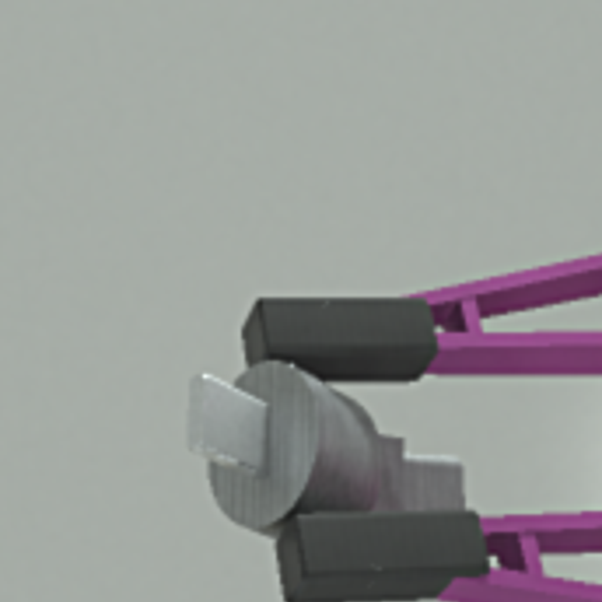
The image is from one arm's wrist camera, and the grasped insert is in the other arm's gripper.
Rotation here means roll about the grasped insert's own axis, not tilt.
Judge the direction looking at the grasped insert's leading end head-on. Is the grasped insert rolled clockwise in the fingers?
yes
